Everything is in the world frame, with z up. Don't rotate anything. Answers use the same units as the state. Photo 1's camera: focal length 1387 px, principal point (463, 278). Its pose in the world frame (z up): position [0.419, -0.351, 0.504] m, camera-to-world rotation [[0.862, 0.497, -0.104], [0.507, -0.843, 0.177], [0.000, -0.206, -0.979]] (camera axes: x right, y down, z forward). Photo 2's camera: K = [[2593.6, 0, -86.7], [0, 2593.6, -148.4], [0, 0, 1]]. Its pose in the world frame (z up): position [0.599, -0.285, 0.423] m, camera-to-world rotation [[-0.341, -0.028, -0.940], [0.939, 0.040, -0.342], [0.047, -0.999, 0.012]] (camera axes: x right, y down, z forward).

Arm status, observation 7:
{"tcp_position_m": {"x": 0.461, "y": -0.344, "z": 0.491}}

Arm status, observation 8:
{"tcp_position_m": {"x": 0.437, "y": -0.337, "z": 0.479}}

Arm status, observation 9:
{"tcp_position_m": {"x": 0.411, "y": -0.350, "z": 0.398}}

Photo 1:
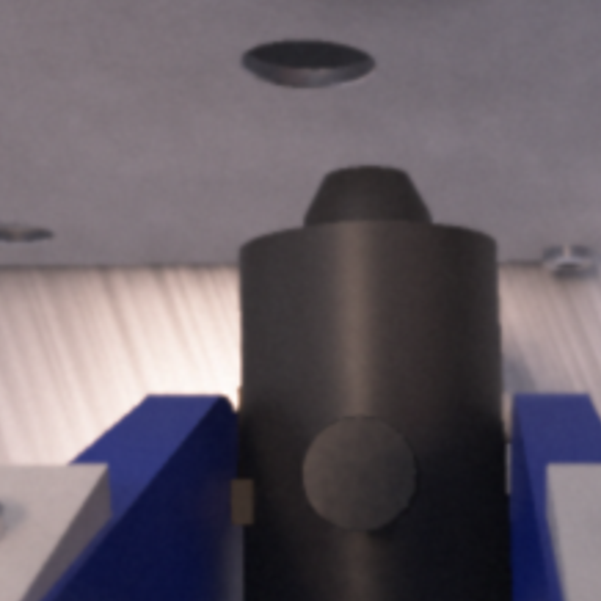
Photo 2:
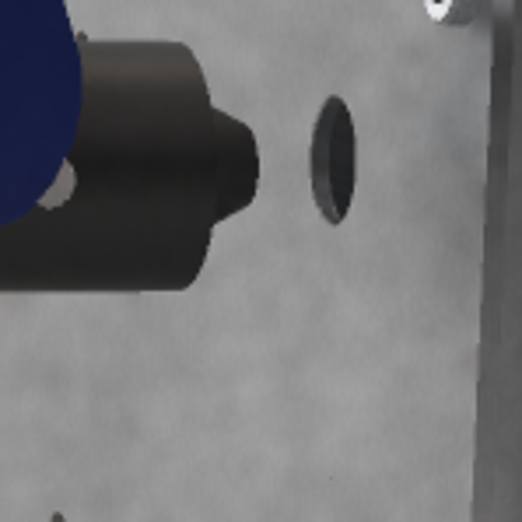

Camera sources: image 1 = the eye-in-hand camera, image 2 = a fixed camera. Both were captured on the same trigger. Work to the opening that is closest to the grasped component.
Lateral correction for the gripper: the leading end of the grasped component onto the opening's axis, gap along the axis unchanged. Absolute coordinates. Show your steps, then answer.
Now at {"x": 0.411, "y": -0.350, "z": 0.398}
Move by {"x": -0.004, "y": -0.002, "z": 0.000}
x: 0.411 - 0.004 = 0.407
y: -0.350 - 0.002 = -0.352
z: 0.398 + 0.000 = 0.398
So: {"x": 0.407, "y": -0.352, "z": 0.398}
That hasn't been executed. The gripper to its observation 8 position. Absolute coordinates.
{"x": 0.437, "y": -0.337, "z": 0.479}
